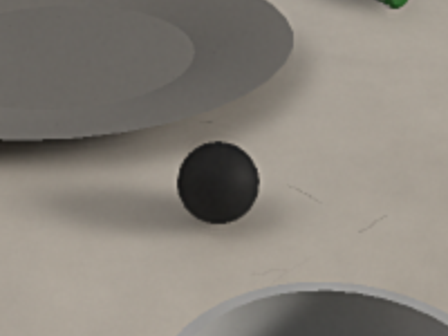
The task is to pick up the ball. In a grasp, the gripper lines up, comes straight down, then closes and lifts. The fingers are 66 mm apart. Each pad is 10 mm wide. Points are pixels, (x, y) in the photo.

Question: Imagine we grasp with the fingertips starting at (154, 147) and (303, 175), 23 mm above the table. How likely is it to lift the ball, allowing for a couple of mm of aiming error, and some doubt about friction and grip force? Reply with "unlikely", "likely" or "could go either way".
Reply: could go either way
